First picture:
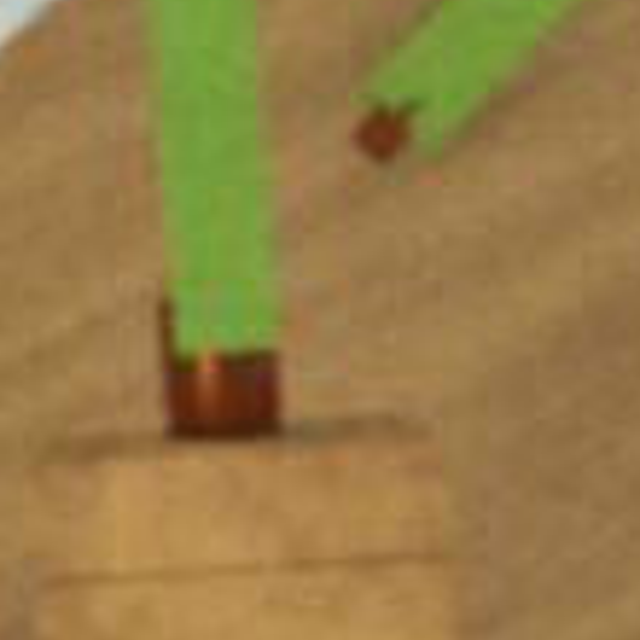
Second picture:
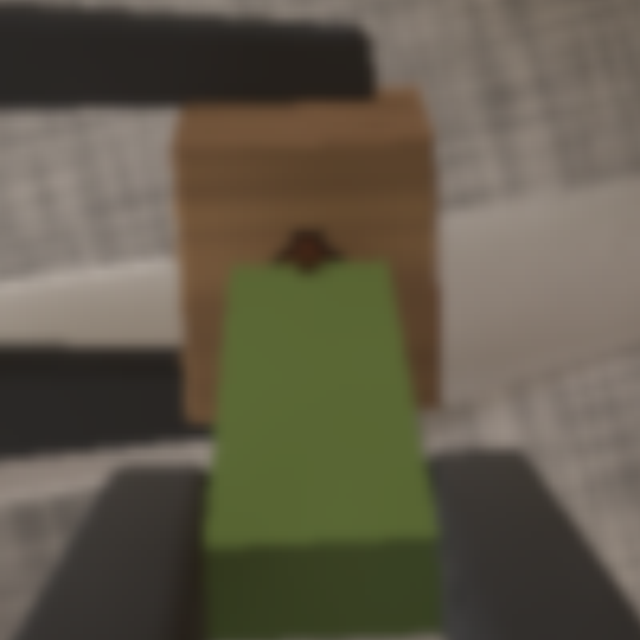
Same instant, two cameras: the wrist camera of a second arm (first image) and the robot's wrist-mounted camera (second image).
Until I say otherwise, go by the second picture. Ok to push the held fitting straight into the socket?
Yes. It's lined up and straight, so push it straight in.

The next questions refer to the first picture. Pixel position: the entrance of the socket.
(233, 437)

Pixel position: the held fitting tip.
(233, 434)

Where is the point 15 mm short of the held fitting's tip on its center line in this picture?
(213, 161)

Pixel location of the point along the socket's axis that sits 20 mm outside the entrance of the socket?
(206, 69)

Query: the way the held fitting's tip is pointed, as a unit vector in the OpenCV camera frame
[0.06, 0.98, 0.21]

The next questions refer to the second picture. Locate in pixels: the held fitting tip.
(309, 282)

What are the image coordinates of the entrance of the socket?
(309, 282)

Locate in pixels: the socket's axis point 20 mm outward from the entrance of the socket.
(312, 354)

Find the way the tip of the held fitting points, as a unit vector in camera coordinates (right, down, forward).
[-0.04, -0.32, 0.95]

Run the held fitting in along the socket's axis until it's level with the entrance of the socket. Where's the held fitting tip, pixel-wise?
(309, 282)

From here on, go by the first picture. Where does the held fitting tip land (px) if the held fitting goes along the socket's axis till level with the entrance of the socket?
(233, 437)
